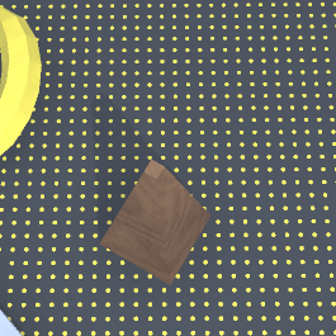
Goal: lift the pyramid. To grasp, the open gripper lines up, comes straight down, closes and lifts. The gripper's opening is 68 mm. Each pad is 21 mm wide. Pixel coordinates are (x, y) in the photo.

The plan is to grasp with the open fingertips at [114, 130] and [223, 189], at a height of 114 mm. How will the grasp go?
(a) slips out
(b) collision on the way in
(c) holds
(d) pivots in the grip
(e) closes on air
c
